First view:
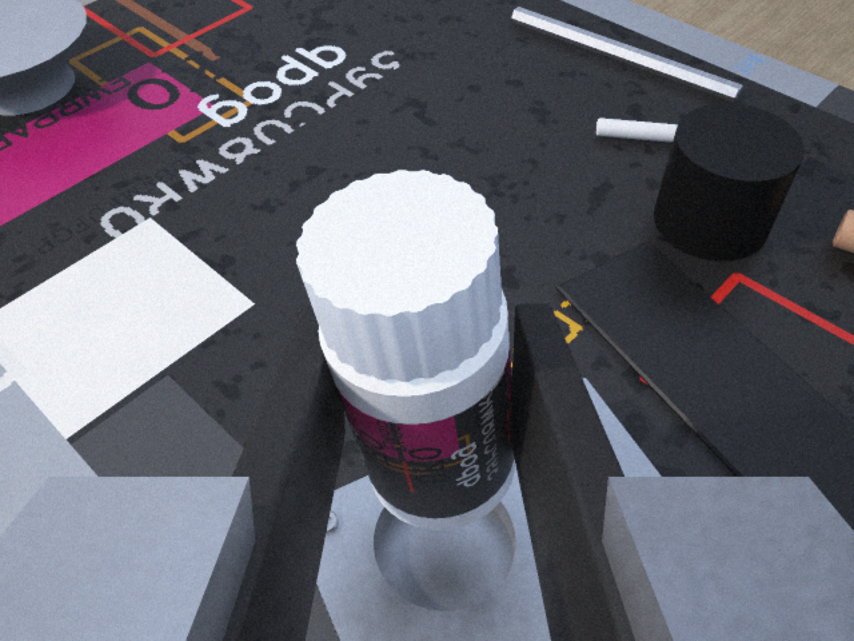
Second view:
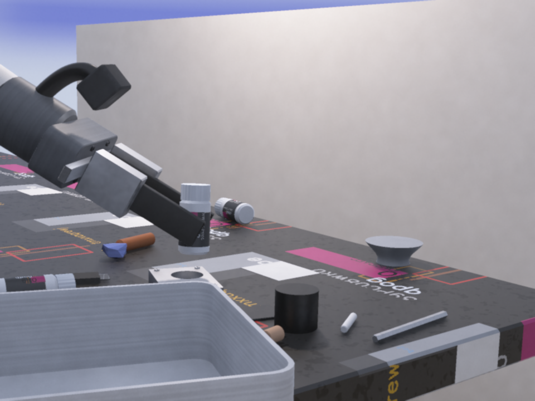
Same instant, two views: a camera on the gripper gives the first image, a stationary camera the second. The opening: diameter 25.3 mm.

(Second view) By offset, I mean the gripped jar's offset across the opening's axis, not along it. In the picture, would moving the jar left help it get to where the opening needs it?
Yes

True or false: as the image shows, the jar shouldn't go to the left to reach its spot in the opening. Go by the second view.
False

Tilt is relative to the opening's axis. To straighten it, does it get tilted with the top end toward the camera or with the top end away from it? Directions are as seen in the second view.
Top toward

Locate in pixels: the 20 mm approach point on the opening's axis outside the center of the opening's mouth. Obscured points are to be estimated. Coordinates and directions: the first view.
[443, 486]

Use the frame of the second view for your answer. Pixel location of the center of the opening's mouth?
[187, 274]

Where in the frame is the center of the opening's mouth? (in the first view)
[444, 538]

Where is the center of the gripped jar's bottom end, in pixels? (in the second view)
[193, 253]

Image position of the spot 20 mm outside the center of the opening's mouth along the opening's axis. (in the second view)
[187, 249]

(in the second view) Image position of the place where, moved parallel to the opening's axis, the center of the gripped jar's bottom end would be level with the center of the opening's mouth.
[193, 275]

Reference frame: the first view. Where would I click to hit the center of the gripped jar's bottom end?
[442, 466]

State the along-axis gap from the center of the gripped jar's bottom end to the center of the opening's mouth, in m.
0.0175

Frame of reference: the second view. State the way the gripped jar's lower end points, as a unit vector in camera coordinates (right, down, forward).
[-0.04, 1.00, 0.07]

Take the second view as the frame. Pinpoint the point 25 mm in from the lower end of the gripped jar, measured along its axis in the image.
[194, 220]

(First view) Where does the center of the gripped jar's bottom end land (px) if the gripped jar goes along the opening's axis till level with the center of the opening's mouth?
[443, 512]

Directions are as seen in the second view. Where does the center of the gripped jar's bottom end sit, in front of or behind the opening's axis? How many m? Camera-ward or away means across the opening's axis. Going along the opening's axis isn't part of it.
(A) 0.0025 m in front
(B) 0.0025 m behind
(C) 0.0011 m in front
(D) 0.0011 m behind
C

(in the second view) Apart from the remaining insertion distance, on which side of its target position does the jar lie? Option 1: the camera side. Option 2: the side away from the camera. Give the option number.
1

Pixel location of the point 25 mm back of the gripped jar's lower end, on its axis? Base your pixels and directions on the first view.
[425, 379]
